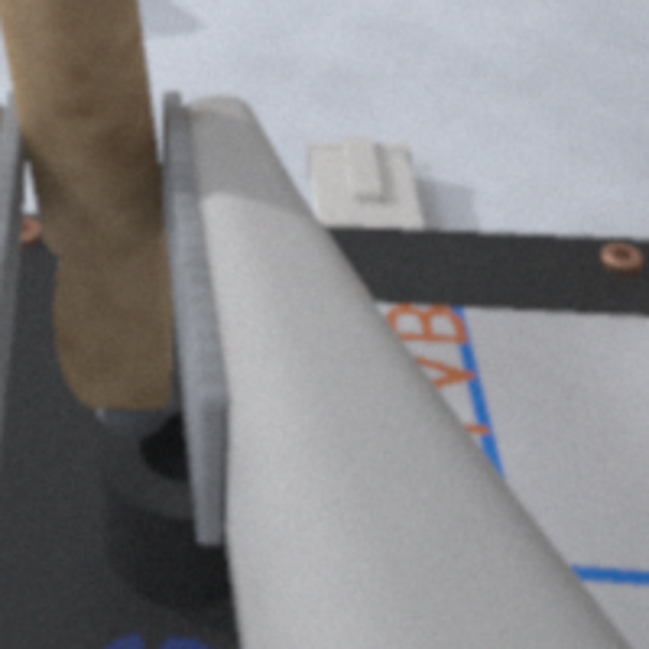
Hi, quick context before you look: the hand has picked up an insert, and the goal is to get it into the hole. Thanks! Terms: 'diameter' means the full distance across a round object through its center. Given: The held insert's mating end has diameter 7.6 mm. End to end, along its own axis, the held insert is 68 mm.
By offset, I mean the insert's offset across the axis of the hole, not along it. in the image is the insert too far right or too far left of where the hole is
too far left

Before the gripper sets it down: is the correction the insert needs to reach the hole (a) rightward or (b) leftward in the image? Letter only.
a

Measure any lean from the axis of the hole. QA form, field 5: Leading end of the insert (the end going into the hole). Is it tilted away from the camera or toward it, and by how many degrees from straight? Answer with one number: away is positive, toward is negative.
9°

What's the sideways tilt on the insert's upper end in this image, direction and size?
Left, 5°

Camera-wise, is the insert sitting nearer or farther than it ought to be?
farther
